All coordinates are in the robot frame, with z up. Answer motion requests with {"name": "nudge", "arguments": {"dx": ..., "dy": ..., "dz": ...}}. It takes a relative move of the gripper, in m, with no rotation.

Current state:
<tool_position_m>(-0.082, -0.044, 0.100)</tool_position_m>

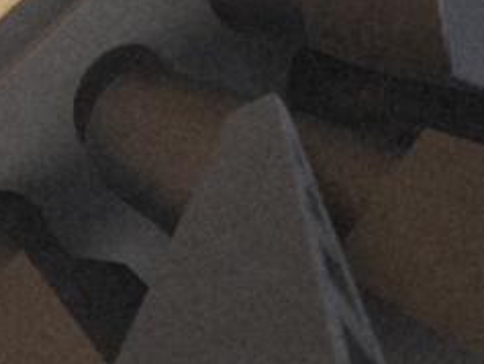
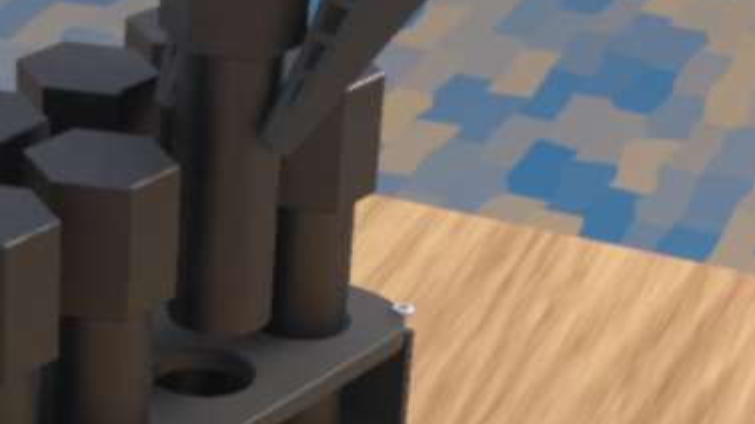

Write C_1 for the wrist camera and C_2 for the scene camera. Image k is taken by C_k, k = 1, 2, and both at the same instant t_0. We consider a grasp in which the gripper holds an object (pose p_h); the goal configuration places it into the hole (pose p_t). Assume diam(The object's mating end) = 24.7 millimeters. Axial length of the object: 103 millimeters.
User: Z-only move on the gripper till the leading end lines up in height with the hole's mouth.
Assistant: {"name": "nudge", "arguments": {"dx": 0.000, "dy": 0.000, "dz": -0.015}}
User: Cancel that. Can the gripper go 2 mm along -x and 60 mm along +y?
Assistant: {"name": "nudge", "arguments": {"dx": -0.002, "dy": 0.060, "dz": 0.000}}
